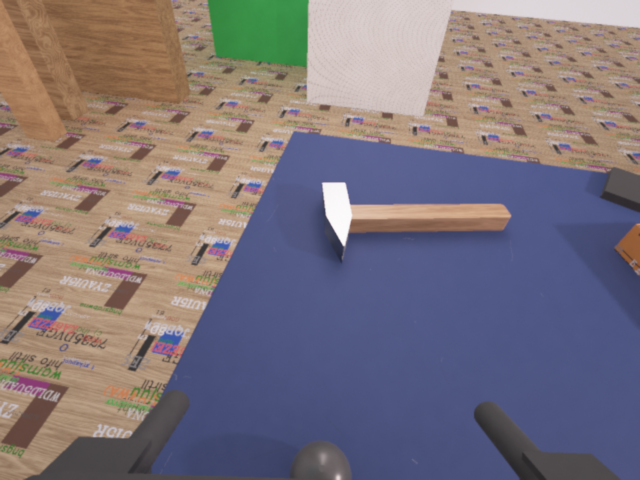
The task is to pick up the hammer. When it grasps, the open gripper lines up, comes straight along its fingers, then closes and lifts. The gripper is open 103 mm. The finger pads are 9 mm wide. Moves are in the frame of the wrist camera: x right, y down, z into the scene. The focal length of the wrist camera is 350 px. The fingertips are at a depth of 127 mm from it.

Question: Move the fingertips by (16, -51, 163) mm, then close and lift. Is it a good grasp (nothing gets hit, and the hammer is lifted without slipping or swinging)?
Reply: No

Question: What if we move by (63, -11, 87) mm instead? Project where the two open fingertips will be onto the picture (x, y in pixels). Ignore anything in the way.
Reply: (346, 318) and (513, 325)

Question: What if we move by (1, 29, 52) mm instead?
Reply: (229, 412) and (430, 419)

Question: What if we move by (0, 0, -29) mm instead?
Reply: (152, 450) and (517, 462)

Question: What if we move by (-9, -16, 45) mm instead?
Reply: (206, 326) and (415, 334)
